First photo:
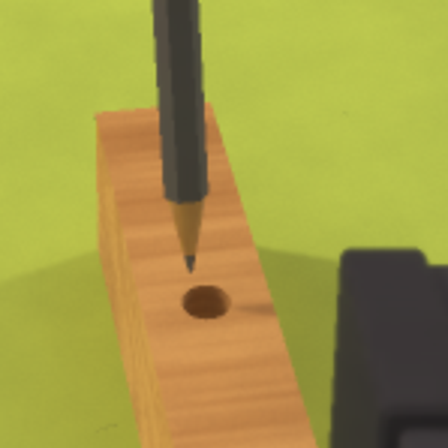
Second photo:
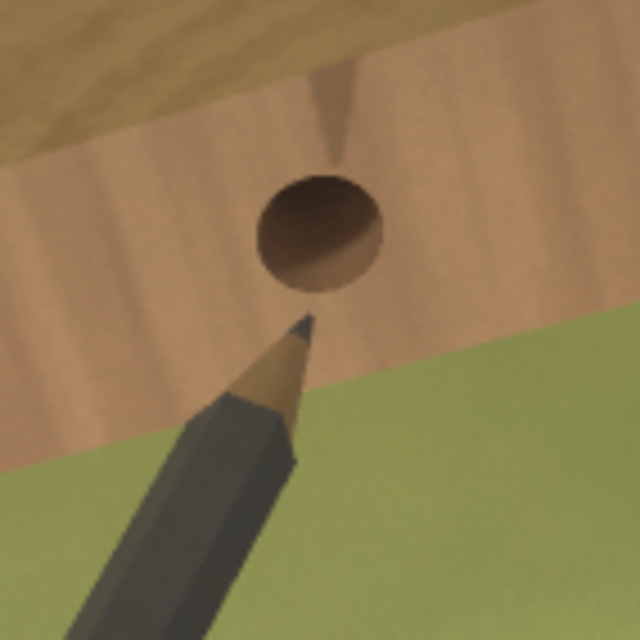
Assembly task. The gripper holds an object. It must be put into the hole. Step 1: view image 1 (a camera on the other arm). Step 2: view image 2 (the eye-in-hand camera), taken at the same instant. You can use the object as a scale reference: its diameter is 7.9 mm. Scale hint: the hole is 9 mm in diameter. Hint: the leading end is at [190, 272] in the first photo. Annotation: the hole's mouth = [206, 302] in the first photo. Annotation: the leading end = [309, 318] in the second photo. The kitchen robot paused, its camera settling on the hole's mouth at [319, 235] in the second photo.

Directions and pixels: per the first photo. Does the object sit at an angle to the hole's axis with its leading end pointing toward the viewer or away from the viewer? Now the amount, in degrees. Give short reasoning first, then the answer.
If it were straight, the object would be seen about 48° from end-on
It's seen about 67° from end-on
Its rear end leans 67 - 48 = 19° away from the viewer, so its leading end points toward the viewer
So: 19 deg toward

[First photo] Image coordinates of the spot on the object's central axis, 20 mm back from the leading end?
[184, 165]

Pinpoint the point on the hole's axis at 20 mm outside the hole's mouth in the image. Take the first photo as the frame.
[209, 217]

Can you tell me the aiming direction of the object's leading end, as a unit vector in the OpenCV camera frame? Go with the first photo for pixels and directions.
[0.06, 0.90, 0.44]

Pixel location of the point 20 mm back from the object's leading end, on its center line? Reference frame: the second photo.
[214, 492]

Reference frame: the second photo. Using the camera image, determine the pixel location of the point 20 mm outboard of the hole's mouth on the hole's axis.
[324, 380]

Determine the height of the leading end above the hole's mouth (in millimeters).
6.3

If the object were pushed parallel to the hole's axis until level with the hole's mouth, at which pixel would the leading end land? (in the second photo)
[308, 274]

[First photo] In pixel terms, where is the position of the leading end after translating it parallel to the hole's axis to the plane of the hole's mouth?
[190, 298]

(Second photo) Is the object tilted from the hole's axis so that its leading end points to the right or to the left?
right

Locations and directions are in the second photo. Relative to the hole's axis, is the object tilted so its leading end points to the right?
yes

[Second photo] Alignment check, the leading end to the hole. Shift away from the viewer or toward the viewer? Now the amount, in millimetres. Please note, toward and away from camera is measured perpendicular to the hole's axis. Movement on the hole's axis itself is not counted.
3.0 mm toward

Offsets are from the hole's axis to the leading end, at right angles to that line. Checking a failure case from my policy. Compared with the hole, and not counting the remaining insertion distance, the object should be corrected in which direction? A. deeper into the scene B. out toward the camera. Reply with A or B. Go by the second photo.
B
